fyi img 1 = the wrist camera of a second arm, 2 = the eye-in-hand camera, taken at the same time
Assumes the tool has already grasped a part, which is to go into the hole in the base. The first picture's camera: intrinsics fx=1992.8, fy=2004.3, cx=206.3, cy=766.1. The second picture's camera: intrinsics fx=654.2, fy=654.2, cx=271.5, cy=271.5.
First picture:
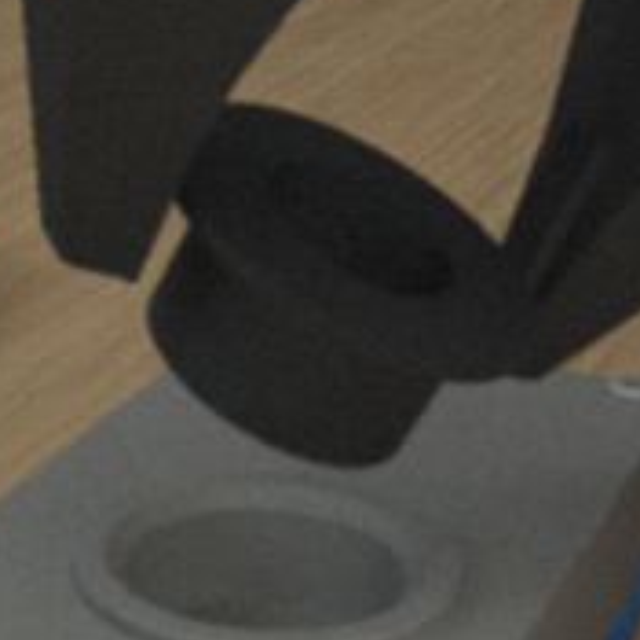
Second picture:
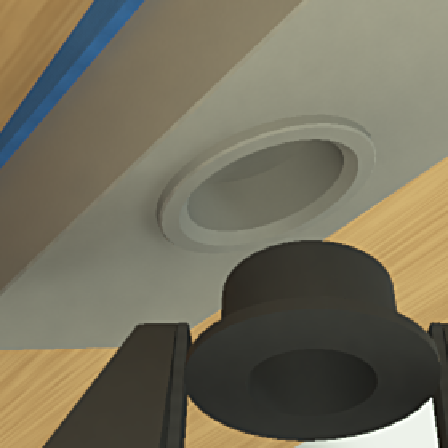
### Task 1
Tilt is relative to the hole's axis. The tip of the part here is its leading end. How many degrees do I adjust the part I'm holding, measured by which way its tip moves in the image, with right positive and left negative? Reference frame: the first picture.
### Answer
25°
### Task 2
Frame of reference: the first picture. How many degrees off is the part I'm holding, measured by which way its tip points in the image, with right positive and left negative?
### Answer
-25°
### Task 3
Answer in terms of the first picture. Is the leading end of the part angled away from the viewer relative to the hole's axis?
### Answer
Yes
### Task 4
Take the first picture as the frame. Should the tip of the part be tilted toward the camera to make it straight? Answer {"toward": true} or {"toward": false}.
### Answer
{"toward": true}
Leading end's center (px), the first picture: [278, 368]
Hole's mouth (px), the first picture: [266, 552]
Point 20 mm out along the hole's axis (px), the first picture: [276, 364]
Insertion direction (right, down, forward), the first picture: [-0.03, 0.84, 0.54]
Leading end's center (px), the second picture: [307, 297]
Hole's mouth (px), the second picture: [270, 198]
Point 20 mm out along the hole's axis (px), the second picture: [310, 299]
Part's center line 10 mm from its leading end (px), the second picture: [309, 348]
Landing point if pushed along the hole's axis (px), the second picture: [269, 198]
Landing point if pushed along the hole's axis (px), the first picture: [268, 551]
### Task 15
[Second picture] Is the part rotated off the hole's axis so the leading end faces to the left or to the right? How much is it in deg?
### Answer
15 deg right
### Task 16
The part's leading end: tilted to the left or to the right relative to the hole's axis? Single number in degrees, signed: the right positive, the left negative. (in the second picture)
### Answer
15
